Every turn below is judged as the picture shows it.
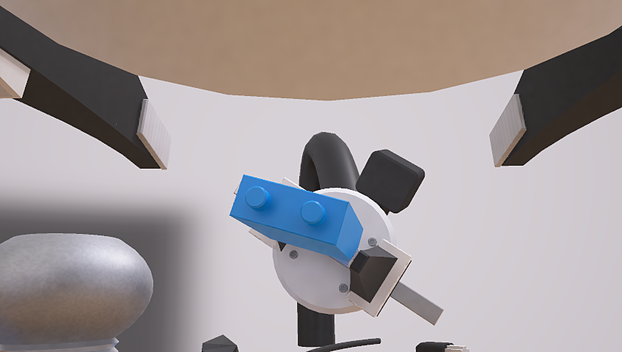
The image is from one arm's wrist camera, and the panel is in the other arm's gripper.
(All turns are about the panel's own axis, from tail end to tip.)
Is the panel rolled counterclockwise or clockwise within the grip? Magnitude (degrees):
17° counterclockwise

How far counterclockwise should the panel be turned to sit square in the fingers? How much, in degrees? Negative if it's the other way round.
-17
